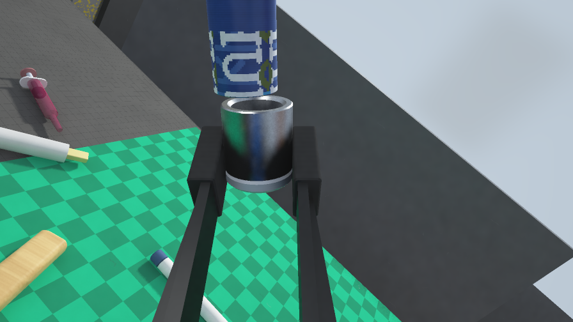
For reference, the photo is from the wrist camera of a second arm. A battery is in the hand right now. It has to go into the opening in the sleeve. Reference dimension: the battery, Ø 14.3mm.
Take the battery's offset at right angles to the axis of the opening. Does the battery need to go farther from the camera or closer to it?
Farther from the camera, by 28.9 mm.
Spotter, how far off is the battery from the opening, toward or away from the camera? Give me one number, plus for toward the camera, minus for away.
+28.9 mm
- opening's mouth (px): (257, 102)
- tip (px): (246, 91)
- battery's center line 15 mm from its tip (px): (242, 20)
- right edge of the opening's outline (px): (283, 102)
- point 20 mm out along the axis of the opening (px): (254, 35)
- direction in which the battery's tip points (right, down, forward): [0.01, 0.92, 0.40]
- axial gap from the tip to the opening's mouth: 9.9 mm
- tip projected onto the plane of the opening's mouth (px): (248, 132)
